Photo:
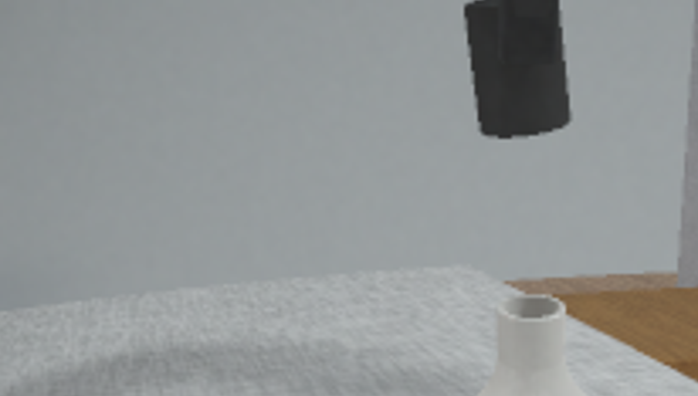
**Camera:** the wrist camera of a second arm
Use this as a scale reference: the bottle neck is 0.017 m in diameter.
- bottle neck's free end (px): (531, 306)
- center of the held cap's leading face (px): (525, 126)
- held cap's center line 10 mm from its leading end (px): (520, 83)
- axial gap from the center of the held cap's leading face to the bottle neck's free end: 47.0 mm
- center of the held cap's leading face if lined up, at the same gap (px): (533, 120)
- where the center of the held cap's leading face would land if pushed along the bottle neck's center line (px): (523, 315)

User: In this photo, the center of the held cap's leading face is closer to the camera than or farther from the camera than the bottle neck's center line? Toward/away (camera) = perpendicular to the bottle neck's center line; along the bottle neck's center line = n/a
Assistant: closer

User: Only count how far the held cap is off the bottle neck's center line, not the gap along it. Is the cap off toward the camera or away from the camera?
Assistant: toward the camera

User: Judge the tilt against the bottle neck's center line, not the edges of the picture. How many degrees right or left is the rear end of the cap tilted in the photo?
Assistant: 8° left.
